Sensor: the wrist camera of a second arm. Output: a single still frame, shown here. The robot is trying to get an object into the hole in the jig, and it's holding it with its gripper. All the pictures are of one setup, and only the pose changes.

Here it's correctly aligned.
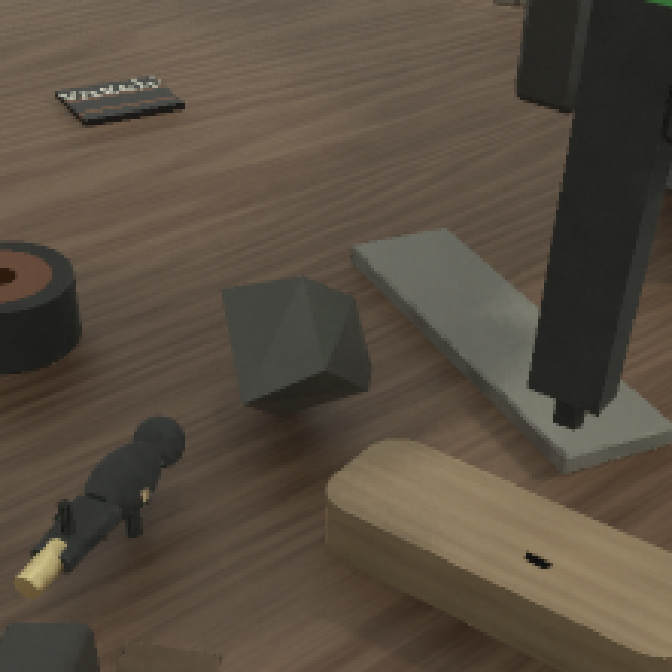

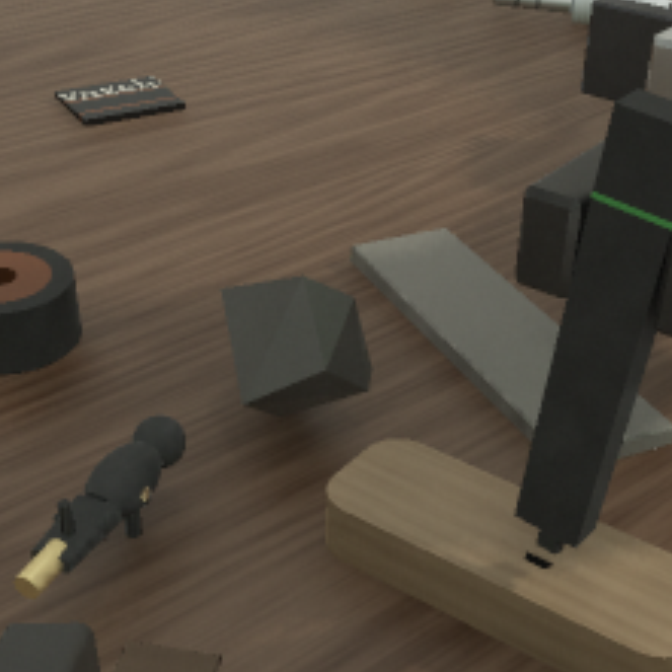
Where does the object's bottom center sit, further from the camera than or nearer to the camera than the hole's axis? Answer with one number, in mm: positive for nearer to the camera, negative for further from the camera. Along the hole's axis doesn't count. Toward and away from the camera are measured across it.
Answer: 0.4
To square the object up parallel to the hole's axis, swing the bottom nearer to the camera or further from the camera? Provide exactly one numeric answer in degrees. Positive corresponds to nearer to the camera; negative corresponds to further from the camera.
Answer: 1.1
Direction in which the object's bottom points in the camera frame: [-0.09, 0.70, 0.71]

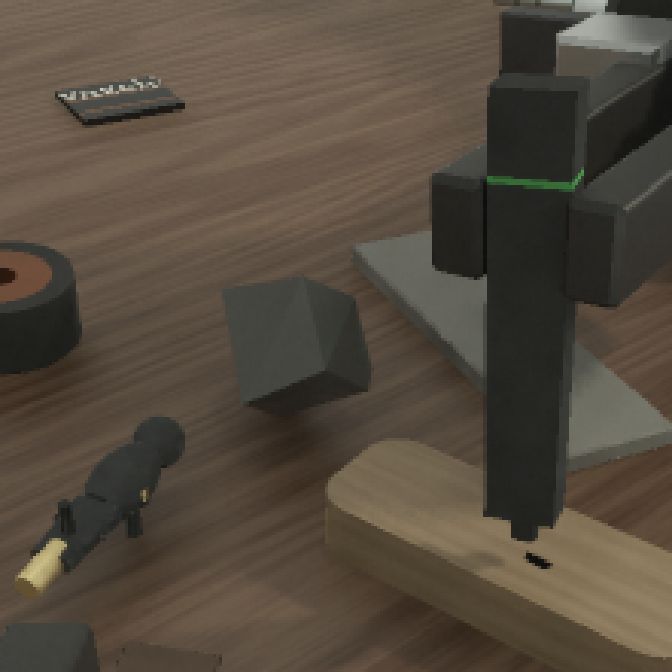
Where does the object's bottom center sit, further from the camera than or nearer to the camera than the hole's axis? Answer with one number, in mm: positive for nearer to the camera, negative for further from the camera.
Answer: -1.0
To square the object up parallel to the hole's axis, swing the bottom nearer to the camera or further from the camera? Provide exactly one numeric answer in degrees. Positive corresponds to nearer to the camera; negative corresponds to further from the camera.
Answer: -2.7
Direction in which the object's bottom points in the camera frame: [0.06, 0.77, 0.64]

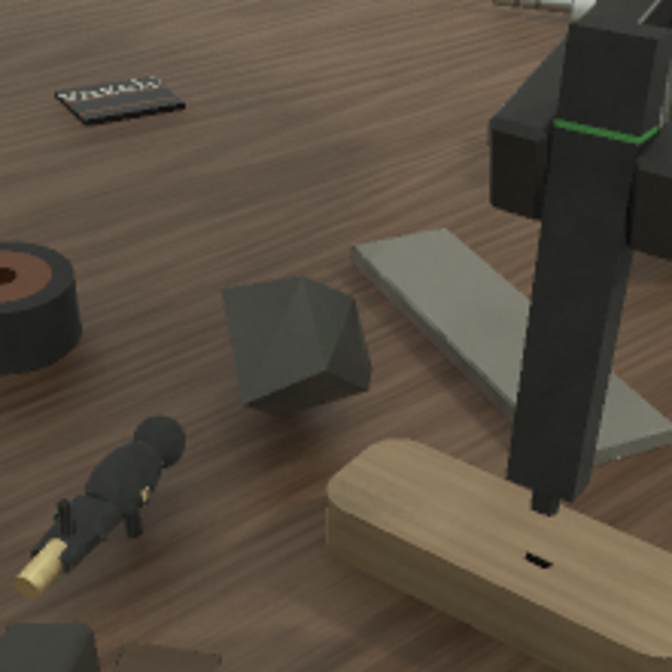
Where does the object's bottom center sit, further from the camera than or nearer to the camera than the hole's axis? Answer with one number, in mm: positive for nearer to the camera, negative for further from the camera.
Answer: -0.6
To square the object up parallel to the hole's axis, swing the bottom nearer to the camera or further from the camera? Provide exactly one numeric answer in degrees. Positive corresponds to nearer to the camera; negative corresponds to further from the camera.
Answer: -4.6
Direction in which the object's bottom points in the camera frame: [-0.04, 0.78, 0.63]

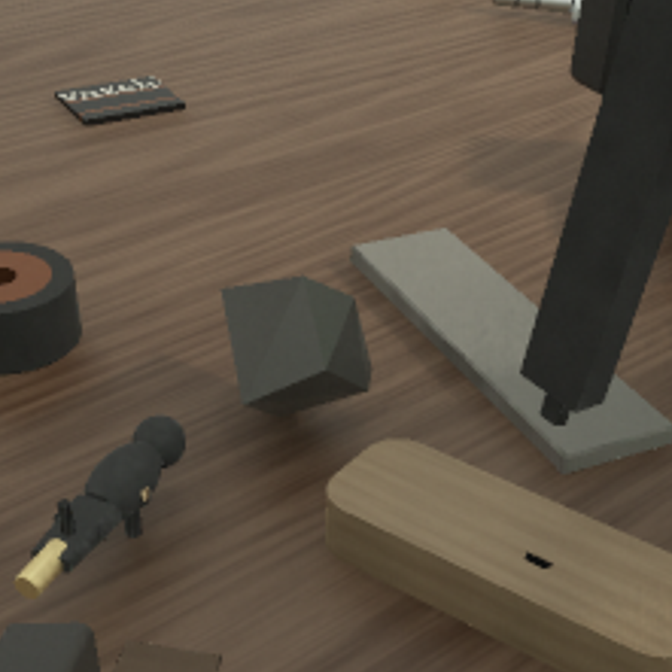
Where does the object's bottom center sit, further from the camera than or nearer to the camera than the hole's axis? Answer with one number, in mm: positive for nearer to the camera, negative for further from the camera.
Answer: -0.9
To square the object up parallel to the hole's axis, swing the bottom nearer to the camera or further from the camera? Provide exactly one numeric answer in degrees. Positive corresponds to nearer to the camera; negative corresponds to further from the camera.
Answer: -3.7
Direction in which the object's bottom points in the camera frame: [-0.17, 0.74, 0.66]

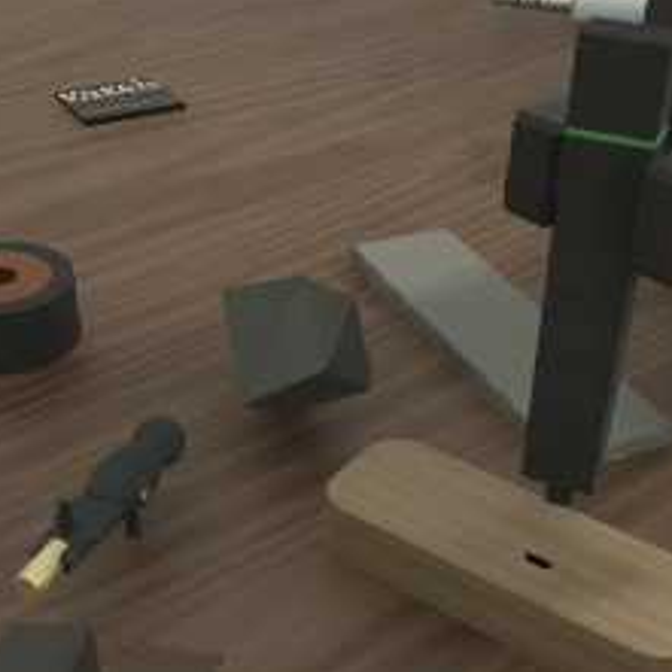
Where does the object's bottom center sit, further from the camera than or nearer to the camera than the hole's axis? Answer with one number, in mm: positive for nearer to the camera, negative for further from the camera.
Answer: -3.1
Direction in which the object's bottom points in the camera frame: [-0.01, 0.73, 0.69]

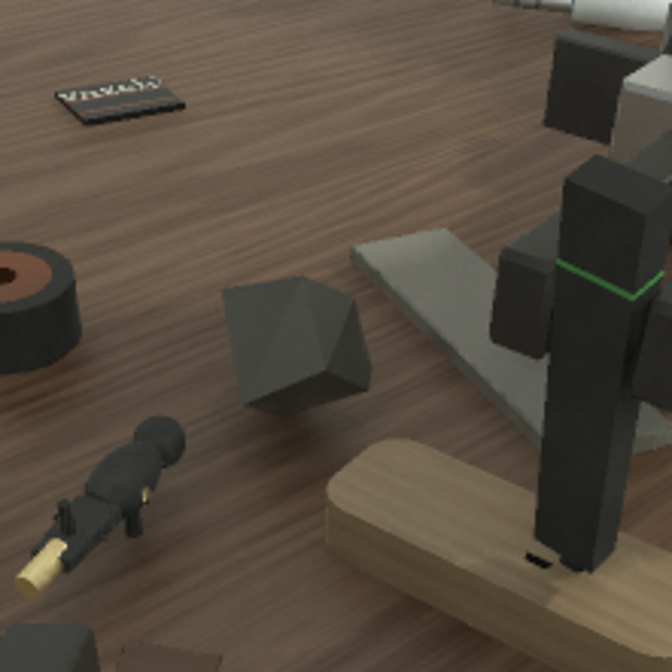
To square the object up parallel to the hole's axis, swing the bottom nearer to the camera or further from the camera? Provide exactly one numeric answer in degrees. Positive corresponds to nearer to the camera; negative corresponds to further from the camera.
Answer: 11.1
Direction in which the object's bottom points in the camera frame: [0.06, 0.59, 0.80]

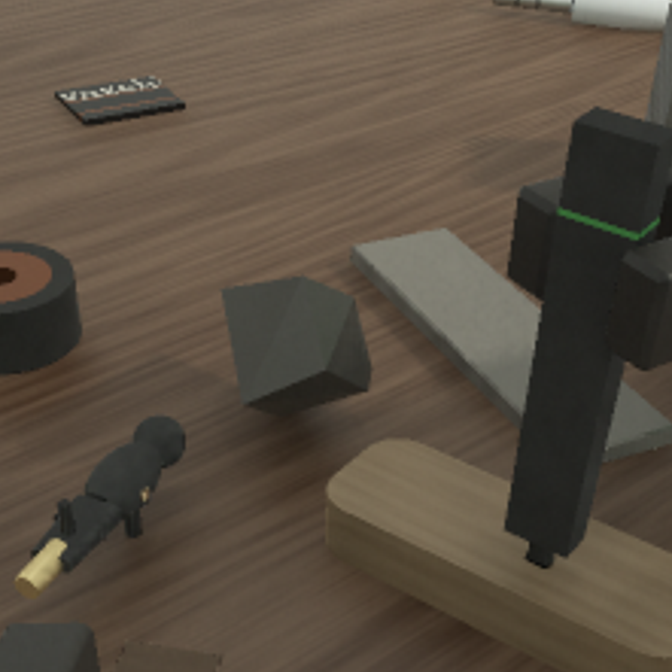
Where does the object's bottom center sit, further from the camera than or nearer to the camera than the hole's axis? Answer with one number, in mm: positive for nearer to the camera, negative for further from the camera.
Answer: 0.1
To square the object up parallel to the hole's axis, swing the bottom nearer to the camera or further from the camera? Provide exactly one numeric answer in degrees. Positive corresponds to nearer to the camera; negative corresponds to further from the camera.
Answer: -0.1
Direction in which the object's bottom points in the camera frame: [-0.05, 0.72, 0.69]
